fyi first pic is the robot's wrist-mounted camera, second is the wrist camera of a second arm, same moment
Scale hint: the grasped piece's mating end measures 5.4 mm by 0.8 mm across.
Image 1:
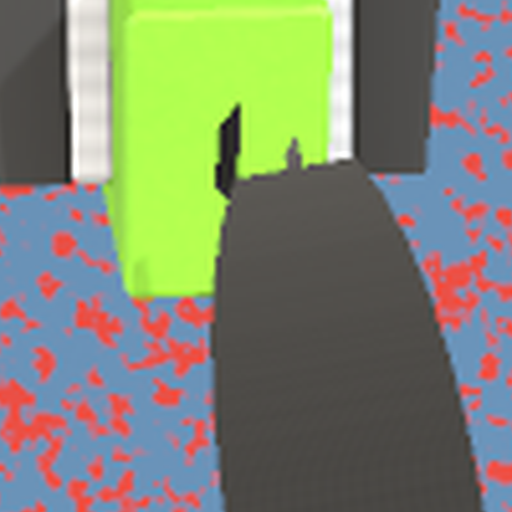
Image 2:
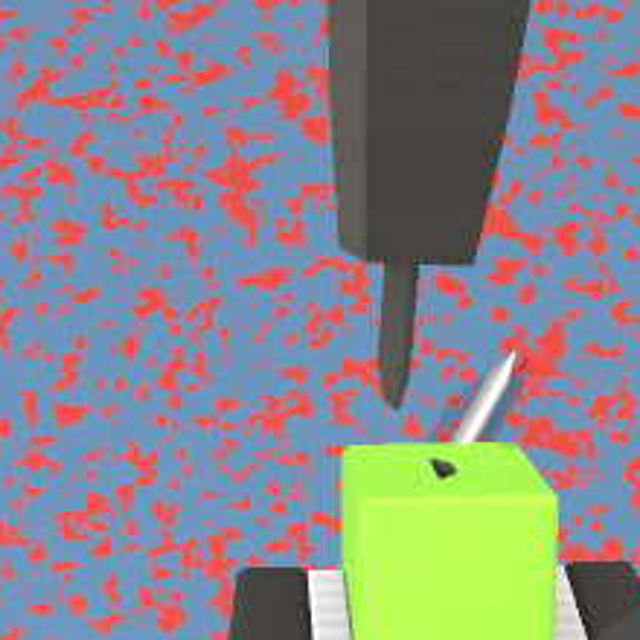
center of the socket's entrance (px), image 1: x=227, y=158
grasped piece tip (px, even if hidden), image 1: x=294, y=167
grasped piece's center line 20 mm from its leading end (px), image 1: x=318, y=309
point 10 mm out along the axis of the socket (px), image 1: x=249, y=228
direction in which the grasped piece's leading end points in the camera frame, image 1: [-0.02, -0.53, 0.85]
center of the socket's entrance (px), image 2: x=444, y=468
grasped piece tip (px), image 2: x=392, y=405
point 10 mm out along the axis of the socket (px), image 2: x=446, y=298
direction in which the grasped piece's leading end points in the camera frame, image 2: [-0.06, 0.94, 0.34]
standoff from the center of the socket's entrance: 3.9 mm
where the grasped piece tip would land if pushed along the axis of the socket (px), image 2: x=392, y=472
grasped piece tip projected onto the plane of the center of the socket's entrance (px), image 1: x=285, y=140
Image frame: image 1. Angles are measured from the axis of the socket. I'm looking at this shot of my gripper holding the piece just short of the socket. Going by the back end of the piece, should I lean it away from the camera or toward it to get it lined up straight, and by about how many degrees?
Away from the camera, 3°
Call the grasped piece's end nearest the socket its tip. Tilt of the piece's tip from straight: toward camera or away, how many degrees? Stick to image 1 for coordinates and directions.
Away, 3°
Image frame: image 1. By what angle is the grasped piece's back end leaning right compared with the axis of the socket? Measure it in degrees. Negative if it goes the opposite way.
-3
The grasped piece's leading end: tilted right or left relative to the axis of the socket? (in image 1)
right
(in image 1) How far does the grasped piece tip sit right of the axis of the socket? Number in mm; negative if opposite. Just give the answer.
3.3
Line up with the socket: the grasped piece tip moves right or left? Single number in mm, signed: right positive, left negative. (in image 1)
-3.3
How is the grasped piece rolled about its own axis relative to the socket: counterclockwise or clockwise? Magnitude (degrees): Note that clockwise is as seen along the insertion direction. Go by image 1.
11 degrees counterclockwise
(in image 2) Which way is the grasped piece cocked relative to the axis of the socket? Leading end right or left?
left
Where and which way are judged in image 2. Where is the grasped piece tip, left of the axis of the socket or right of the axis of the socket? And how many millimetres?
3.1 mm left
